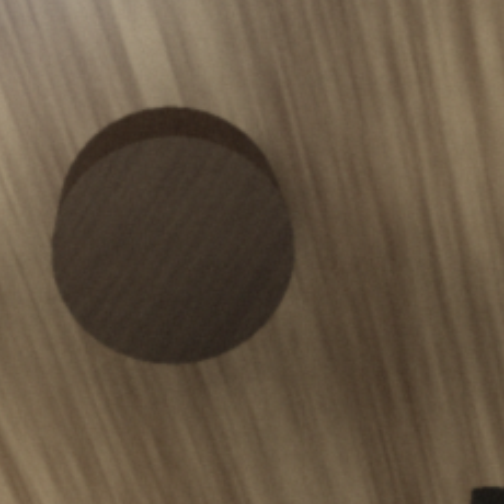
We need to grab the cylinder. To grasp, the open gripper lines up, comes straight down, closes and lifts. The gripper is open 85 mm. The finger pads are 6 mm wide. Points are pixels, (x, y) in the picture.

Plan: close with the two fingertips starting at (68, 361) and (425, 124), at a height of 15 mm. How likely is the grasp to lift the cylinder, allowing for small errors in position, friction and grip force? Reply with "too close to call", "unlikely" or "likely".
too close to call
